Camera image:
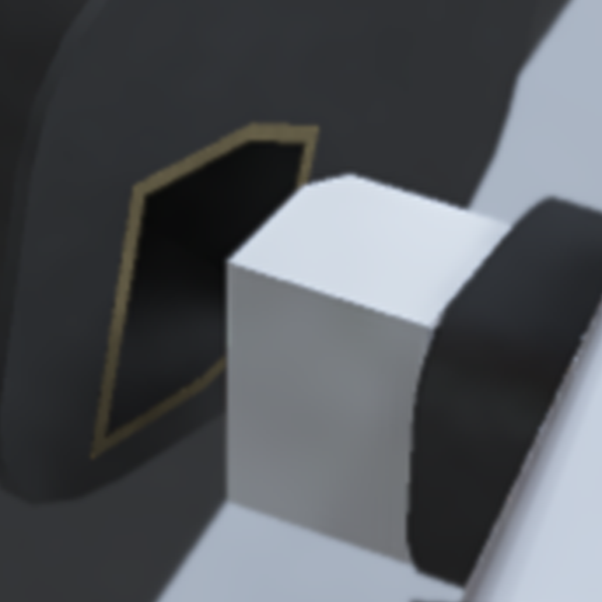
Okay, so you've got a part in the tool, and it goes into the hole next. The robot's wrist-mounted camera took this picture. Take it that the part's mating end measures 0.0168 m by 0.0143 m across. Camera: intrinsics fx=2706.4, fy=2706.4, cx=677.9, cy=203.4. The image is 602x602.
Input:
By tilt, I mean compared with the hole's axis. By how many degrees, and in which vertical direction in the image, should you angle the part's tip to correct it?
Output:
13° up

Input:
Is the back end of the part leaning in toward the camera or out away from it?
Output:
away

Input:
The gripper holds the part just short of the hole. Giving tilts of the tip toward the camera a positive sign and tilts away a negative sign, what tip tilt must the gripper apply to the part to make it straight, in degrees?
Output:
-3°

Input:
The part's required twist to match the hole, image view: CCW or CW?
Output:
CW
